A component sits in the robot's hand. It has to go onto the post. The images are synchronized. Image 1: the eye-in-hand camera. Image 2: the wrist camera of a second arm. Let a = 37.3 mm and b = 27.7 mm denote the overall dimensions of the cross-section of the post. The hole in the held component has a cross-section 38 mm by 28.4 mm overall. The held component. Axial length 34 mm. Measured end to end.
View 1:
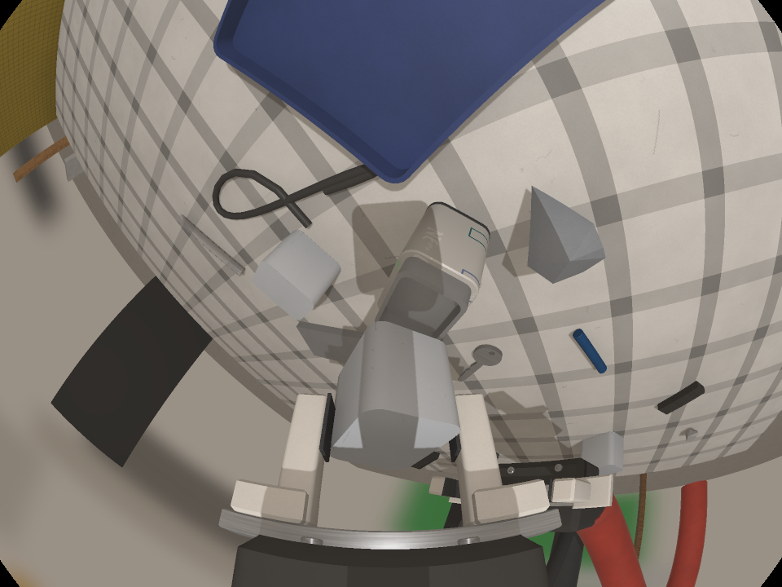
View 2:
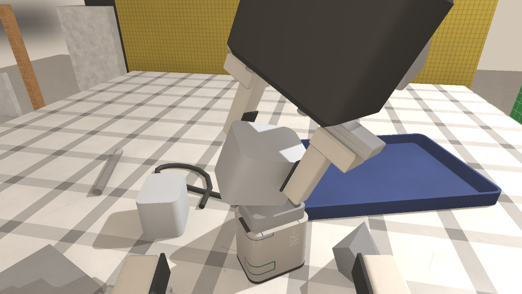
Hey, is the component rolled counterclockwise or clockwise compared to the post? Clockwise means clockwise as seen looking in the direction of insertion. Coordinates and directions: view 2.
clockwise
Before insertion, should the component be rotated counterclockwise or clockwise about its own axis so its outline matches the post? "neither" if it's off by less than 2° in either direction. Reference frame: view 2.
counterclockwise
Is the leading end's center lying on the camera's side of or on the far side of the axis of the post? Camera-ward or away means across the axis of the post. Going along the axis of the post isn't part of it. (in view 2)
camera's side
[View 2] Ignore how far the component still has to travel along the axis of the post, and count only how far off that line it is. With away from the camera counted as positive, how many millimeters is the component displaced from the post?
-5.6 mm
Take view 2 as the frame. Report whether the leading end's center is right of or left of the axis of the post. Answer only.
left
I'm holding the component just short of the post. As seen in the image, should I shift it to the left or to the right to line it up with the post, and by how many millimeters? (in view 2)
To the right, 12.9 mm
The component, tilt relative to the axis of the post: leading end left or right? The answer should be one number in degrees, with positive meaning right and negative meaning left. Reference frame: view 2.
-20.7
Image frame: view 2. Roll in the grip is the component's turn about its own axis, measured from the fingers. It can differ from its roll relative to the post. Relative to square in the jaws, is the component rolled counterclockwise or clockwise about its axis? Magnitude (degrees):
26.0° clockwise
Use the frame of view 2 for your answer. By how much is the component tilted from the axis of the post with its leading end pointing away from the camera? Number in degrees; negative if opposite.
9.4
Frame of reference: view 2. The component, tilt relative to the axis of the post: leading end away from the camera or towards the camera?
away
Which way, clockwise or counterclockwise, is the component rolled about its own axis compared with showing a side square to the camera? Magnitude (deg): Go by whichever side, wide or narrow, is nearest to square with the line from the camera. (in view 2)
33.5° counterclockwise
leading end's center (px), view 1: (389, 365)
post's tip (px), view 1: (416, 315)
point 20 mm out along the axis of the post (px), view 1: (398, 356)
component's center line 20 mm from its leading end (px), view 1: (389, 408)
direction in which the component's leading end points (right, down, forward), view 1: [0.00, -0.59, 0.80]
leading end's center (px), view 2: (250, 185)
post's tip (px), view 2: (271, 201)
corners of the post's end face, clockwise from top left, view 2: (236, 197), (286, 183), (307, 206), (252, 223)
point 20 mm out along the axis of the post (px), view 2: (271, 175)
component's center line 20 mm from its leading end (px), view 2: (261, 160)
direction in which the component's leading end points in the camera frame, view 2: [-0.35, 0.75, 0.56]
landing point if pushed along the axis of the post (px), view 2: (250, 207)
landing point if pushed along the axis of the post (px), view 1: (403, 333)
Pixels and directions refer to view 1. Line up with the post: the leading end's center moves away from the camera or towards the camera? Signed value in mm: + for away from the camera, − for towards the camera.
-14.0
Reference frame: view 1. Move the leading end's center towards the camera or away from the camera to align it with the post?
towards
